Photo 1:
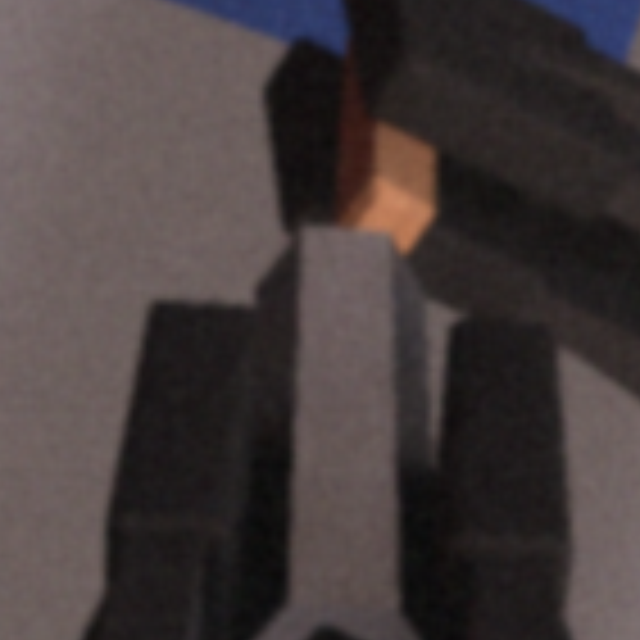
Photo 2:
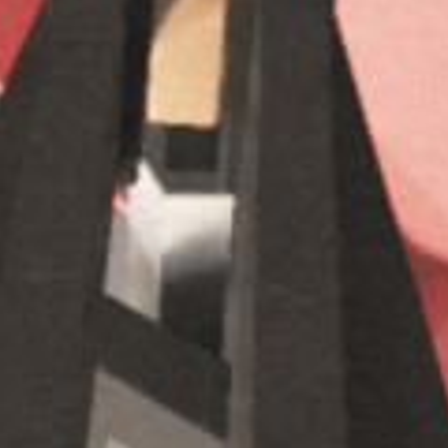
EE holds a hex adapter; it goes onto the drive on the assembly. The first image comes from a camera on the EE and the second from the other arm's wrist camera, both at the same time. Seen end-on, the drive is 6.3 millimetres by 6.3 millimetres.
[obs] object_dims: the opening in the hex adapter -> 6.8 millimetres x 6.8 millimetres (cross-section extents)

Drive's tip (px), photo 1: (384, 227)
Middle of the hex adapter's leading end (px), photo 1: (340, 289)
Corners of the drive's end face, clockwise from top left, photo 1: (374, 189), (427, 219), (394, 264), (342, 235)
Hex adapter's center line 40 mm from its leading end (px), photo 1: (337, 628)
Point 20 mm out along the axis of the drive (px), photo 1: (382, 357)
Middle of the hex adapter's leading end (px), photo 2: (198, 144)
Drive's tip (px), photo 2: (184, 103)
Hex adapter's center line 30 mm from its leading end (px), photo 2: (190, 319)
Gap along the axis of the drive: 10.2 mm
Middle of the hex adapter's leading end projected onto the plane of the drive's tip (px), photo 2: (203, 80)
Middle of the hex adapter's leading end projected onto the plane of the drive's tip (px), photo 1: (344, 225)
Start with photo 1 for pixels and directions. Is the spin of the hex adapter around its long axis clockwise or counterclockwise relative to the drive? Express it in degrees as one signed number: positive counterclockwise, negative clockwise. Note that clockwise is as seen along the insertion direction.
-3
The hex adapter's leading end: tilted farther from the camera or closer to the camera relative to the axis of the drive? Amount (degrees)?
Closer, 2 deg
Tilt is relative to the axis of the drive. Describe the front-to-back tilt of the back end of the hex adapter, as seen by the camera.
Leaning away from the camera
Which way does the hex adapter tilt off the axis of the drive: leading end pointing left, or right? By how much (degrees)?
Left, 1 deg
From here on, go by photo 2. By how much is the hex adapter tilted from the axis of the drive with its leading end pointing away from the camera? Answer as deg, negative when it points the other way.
2
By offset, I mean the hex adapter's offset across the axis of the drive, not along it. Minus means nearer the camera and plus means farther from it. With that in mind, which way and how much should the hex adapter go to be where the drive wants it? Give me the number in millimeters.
-3.0 mm
